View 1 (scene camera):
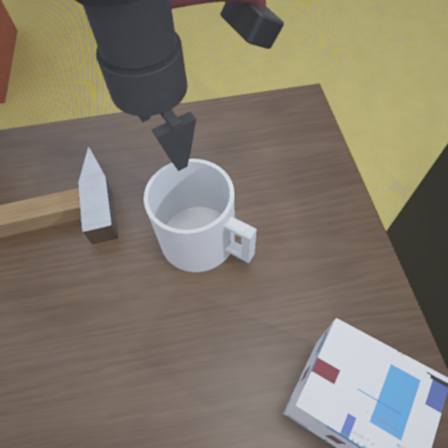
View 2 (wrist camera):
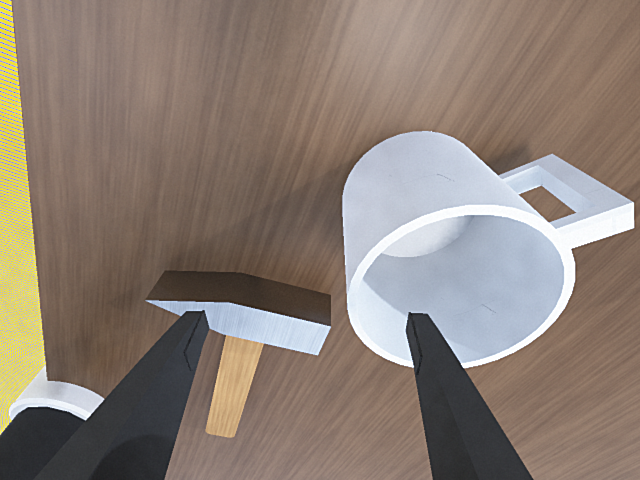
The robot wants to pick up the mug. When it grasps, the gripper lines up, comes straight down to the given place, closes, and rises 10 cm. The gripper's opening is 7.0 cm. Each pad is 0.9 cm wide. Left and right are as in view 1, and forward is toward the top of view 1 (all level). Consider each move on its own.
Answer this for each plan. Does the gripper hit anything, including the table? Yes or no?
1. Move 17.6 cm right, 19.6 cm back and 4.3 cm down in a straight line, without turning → Yes
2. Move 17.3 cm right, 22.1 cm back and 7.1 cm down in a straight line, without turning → Yes
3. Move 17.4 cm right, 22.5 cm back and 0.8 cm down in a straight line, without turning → No
